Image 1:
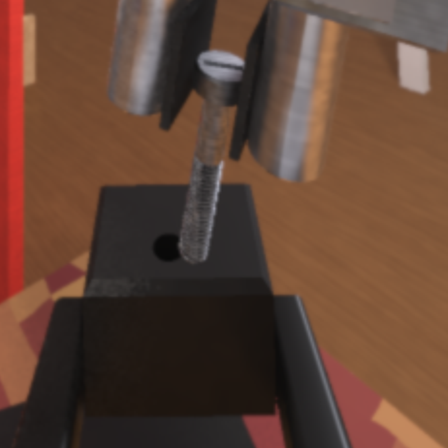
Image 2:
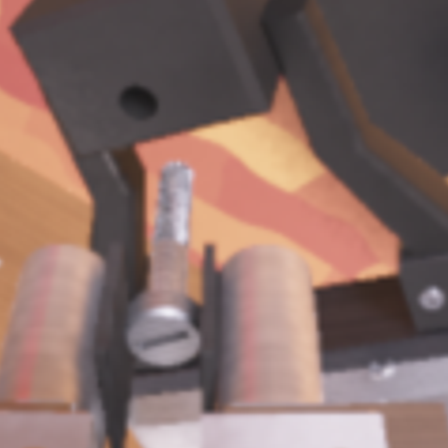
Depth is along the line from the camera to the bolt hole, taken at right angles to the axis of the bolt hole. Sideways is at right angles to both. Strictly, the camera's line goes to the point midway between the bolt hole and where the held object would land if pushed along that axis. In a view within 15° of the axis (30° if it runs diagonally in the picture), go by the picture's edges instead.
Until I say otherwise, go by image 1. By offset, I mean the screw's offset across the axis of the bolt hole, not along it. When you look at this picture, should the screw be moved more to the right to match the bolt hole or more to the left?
left

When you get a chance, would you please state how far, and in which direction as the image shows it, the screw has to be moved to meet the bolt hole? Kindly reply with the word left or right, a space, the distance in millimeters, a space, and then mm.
left 4.4 mm

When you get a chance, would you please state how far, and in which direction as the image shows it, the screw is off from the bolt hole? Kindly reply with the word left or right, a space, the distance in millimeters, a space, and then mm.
right 4.4 mm

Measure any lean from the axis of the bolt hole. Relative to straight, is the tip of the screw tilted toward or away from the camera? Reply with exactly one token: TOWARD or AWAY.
AWAY

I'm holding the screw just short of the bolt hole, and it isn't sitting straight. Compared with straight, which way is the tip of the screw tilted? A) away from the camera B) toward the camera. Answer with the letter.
A

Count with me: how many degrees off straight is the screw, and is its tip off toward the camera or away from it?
3 degrees, away from the camera.

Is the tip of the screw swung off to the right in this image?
No.

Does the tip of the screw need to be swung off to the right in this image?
Yes.

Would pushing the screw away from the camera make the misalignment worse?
No

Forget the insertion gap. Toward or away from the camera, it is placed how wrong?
Too much toward the camera
